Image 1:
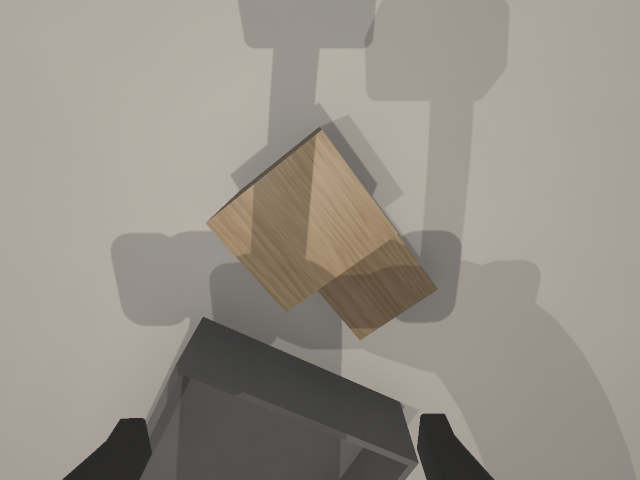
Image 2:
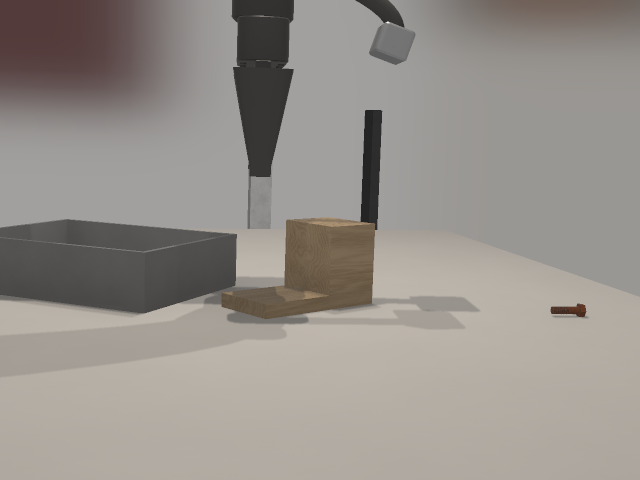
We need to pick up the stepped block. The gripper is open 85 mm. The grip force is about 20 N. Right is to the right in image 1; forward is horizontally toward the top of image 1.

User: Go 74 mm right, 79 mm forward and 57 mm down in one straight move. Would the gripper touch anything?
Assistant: Yes.
